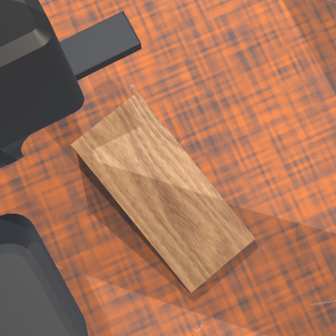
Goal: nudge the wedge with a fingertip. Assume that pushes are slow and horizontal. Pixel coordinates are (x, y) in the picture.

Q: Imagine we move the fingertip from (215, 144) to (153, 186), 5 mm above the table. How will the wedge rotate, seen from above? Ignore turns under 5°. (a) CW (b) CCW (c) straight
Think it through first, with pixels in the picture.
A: In the picture, it goes mostly left.
The center of mass is at (149, 176).
The push's line passes below the center of mass.
Pushing left, below the center of mass, turns it clockwise.
Answer: a
